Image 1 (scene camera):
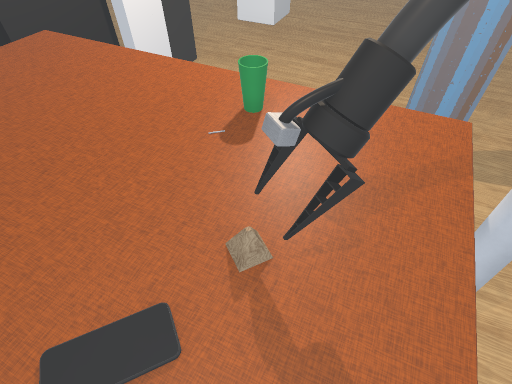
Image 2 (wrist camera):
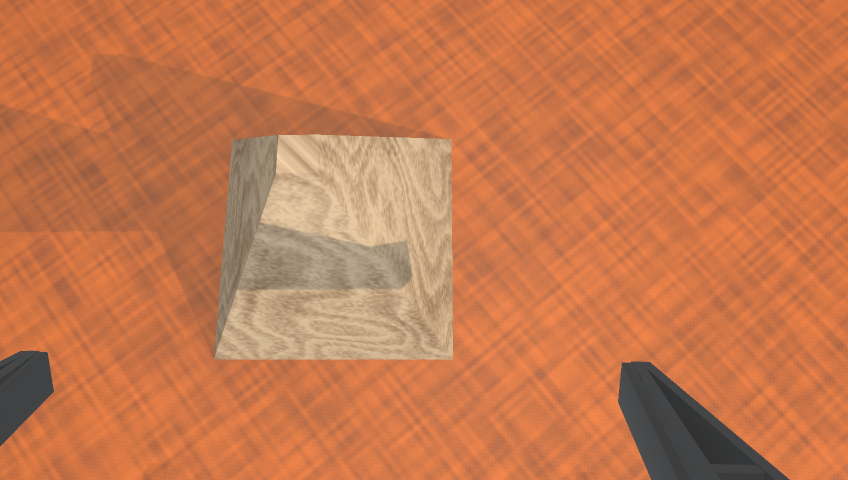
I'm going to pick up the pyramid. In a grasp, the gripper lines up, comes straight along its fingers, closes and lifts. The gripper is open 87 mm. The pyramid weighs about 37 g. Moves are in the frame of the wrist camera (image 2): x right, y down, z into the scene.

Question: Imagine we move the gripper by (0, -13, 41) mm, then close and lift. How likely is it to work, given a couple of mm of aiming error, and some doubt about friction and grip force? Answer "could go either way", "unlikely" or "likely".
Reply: could go either way
